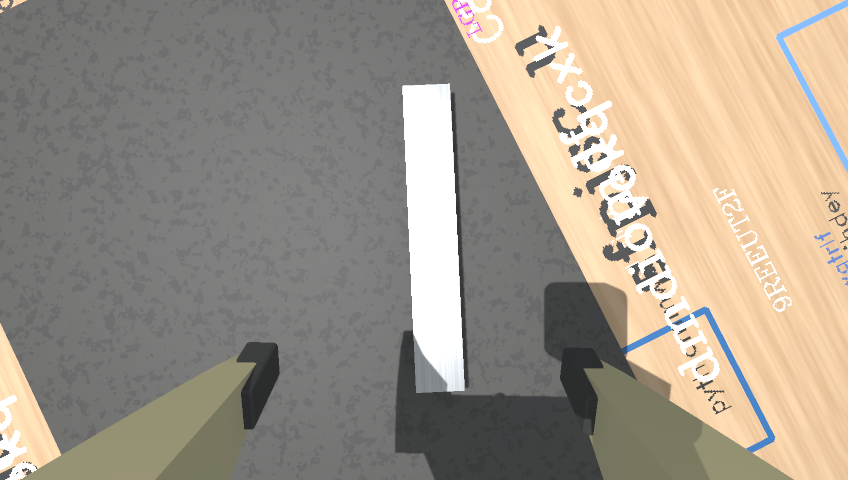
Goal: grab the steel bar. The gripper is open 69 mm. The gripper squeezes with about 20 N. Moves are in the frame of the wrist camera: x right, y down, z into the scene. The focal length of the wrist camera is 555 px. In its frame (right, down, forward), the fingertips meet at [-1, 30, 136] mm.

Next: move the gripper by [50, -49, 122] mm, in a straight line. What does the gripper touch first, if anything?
Nothing
